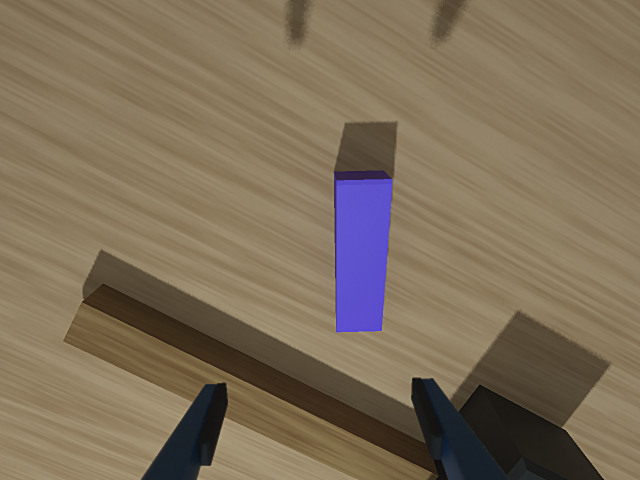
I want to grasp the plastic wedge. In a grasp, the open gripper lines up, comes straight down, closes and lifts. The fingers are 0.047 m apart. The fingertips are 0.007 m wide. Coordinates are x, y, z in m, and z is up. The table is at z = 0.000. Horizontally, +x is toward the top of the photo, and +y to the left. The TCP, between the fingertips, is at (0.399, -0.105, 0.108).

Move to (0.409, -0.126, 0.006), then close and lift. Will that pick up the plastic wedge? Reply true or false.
true
